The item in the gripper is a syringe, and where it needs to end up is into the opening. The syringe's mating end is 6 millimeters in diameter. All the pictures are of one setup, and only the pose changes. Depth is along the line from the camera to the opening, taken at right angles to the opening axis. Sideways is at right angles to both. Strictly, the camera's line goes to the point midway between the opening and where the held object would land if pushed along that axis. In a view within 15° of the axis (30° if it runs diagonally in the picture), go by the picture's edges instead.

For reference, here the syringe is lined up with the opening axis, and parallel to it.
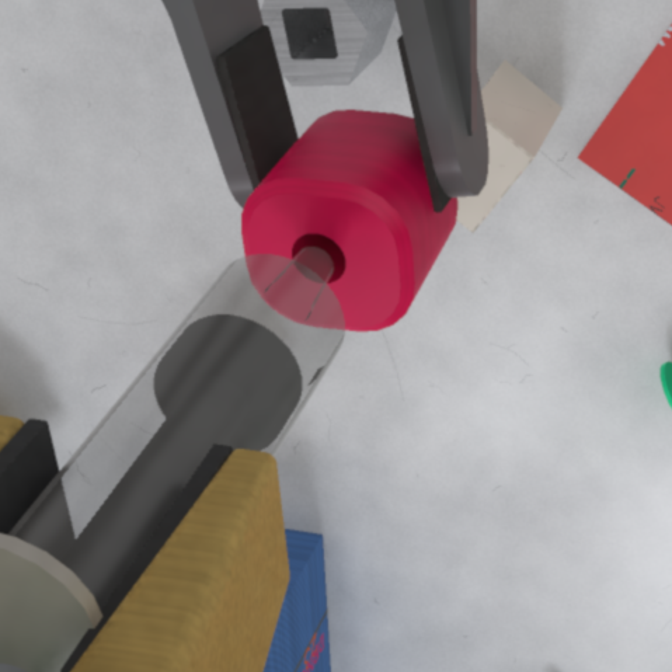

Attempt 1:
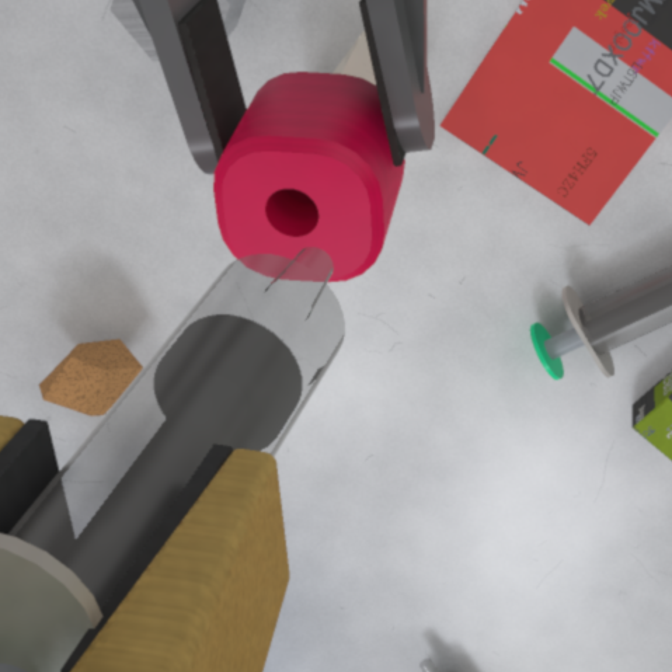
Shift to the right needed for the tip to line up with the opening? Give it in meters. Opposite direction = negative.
-0.005
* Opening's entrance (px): [292, 212]

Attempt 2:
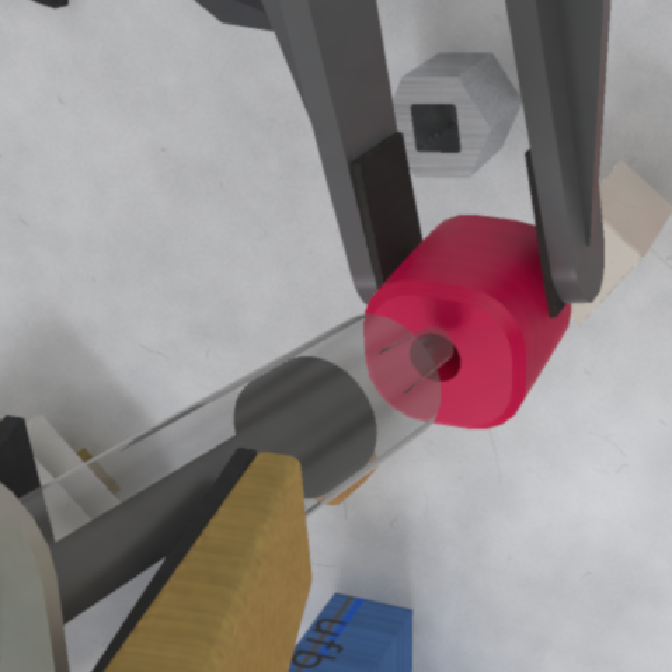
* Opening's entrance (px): [435, 357]

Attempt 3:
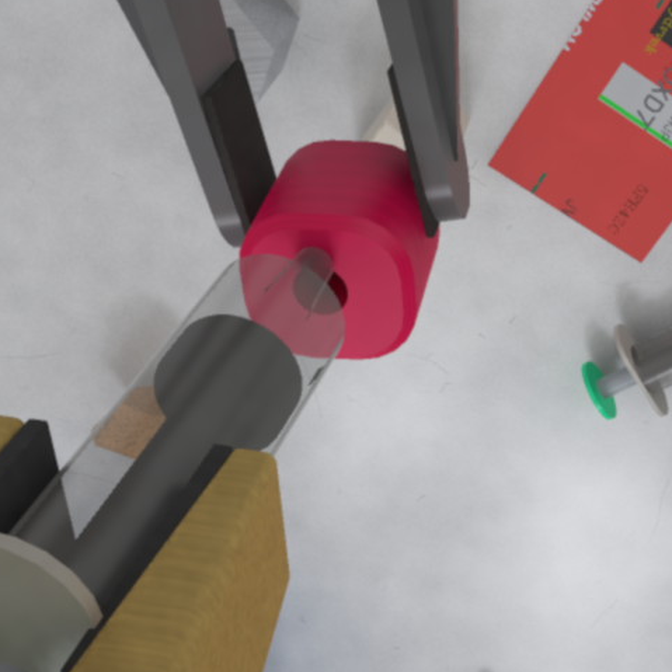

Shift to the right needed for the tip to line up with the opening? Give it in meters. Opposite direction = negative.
0.002
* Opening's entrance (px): [320, 290]
